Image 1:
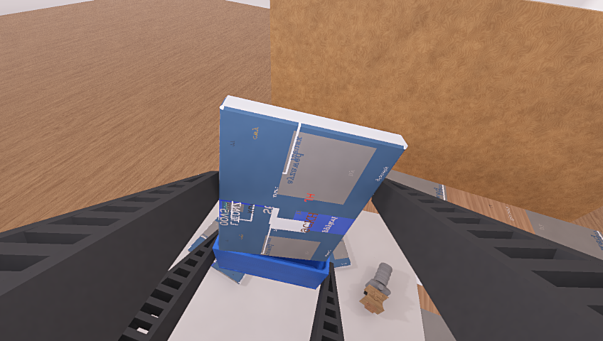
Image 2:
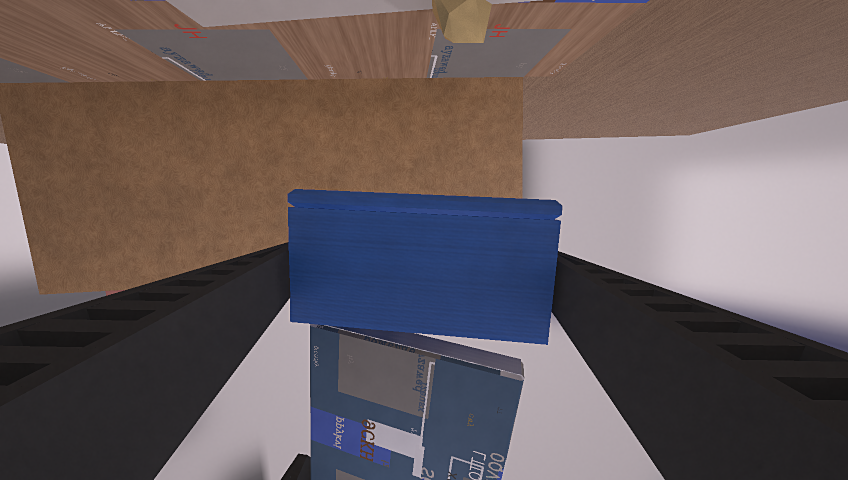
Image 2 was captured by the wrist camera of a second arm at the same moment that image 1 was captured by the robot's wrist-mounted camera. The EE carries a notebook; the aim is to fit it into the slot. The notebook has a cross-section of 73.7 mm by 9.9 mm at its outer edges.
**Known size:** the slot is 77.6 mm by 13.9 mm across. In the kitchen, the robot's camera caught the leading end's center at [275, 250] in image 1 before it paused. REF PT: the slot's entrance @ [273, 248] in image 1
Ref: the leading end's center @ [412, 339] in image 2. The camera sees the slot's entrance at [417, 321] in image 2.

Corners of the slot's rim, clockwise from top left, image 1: [224, 227], [327, 251], [325, 270], [216, 245]
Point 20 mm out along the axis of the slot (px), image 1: [276, 236]
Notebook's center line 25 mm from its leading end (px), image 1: [282, 230]
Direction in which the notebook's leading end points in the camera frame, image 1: [-0.25, 0.72, 0.64]
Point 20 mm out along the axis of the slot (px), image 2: [415, 374]
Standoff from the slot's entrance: 5 mm
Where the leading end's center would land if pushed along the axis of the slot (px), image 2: [412, 324]
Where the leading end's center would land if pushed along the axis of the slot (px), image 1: [274, 253]

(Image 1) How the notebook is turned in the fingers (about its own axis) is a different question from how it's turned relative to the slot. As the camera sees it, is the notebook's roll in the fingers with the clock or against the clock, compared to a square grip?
against the clock

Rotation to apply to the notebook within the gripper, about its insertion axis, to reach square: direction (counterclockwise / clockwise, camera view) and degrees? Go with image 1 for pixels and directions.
clockwise, 2°

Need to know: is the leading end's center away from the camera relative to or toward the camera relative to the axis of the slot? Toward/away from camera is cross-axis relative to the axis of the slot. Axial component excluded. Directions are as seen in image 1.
Toward

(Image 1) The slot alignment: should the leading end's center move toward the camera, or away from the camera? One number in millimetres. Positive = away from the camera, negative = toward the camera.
3

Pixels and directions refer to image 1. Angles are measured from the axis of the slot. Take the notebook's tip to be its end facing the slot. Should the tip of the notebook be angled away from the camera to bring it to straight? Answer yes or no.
yes

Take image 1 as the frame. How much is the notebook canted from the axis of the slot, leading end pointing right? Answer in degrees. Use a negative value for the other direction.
-4

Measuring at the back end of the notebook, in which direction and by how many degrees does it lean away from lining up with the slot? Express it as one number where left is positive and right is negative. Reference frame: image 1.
-4°

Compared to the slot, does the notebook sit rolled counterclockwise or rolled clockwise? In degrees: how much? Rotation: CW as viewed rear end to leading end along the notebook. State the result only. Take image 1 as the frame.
9° counterclockwise

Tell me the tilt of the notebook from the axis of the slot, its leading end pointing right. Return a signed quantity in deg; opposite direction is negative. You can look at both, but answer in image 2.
3

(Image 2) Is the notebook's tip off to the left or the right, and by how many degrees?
The right, 3°
